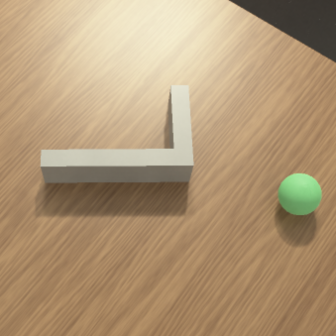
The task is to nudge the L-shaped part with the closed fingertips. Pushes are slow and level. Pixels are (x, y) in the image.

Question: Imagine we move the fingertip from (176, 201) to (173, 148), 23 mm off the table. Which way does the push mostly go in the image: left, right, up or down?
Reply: up

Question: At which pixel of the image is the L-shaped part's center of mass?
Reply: (138, 152)

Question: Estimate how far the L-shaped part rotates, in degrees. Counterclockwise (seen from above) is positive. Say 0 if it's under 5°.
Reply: 18
